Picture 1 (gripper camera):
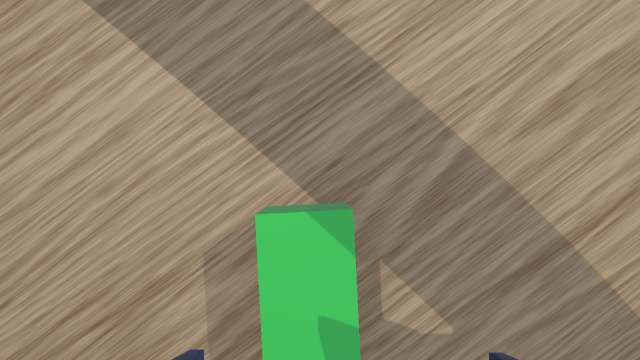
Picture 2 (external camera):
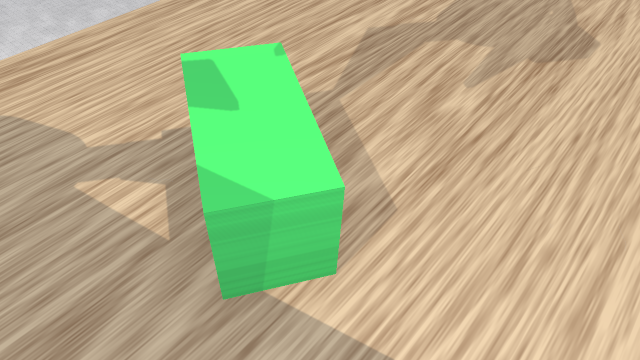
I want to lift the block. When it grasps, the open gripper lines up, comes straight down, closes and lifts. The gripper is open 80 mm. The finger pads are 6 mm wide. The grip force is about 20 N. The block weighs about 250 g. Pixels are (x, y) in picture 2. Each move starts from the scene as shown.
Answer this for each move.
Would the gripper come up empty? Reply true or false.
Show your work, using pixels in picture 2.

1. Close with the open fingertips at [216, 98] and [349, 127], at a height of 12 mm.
Way in: clear.
The fingers overlap it by 43 mm from their tips.
They meet a corner or a slope.
That's too steep for friction to hold.
Answer: true

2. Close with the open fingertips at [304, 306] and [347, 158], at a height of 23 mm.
Way in: clear.
The fingers overlap it by 32 mm from their tips.
They meet a corner or a slope.
That's too steep for friction to hold.
Answer: true

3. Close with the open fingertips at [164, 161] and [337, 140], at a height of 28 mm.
Way in: clear.
The fingers overlap it by 27 mm from their tips.
Width at the pads: 48 mm
Once gripped, the pads press on it head-on.
Weight: about 250 g
Center of mass: [254, 158], 6 mm horizontally from the middle of where it's gripped
The pads can hold that.
Answer: false

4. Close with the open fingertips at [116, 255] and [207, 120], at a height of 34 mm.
Way in: a finger hits the block at [195, 81].
Answer: true

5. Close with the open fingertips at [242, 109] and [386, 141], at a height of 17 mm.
Way in: a finger hits the block at [233, 49].
Answer: true
